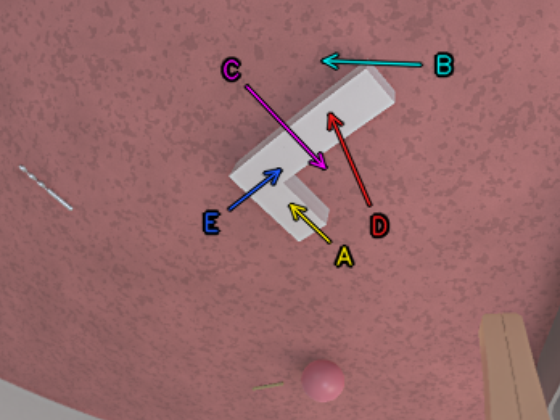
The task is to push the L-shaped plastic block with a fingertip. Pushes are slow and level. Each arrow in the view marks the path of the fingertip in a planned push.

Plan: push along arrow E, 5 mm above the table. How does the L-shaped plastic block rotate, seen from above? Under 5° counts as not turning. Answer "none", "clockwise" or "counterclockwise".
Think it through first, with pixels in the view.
The push goes from [229, 209] to [279, 170].
In the view, it goes mostly right.
The center of mass is at [303, 155]. Projected to the push's height, it's at [304, 151].
The push's line passes through the center of mass.
Pushing right, through the center of mass, slides it with almost no turn.
Answer: none
